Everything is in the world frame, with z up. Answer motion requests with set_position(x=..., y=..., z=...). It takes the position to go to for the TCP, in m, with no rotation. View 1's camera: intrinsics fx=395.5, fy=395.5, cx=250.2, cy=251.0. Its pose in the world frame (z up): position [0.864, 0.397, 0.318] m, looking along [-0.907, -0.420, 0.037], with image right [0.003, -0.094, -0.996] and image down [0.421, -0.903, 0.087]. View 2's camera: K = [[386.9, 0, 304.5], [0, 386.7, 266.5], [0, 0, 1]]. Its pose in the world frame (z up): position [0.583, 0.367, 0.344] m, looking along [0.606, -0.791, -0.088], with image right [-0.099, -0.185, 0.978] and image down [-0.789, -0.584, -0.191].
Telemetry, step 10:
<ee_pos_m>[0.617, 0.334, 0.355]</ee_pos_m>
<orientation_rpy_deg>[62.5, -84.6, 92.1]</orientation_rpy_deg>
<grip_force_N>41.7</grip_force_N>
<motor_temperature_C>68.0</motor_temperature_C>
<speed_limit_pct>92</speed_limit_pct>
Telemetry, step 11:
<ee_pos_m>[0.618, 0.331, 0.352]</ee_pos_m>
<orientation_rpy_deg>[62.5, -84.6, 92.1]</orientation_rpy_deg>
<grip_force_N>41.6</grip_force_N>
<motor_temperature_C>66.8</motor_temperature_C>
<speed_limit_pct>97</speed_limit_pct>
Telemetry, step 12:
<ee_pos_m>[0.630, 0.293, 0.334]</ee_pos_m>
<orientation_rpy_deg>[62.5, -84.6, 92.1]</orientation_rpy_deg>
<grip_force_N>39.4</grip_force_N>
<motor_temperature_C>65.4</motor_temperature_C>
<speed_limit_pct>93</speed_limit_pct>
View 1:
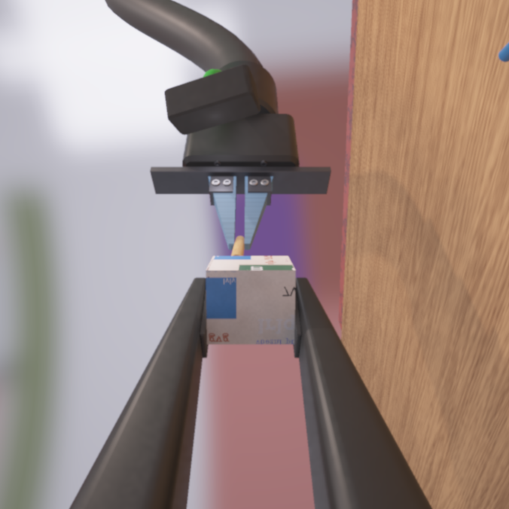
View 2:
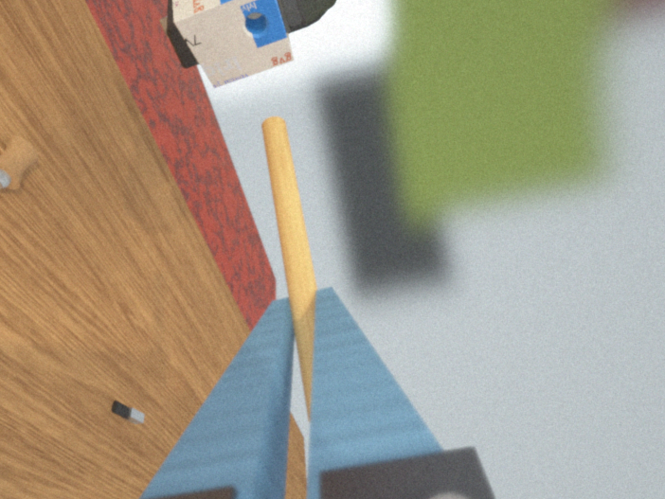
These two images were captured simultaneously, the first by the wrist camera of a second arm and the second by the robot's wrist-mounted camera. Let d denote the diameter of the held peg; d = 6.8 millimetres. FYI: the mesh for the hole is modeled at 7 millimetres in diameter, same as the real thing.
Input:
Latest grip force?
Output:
39.4 N
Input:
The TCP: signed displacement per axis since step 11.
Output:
[0.012, -0.038, -0.018]
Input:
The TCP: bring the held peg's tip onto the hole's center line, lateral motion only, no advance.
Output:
set_position(x=0.630, y=0.293, z=0.334)
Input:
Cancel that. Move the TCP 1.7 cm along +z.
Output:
set_position(x=0.630, y=0.293, z=0.351)
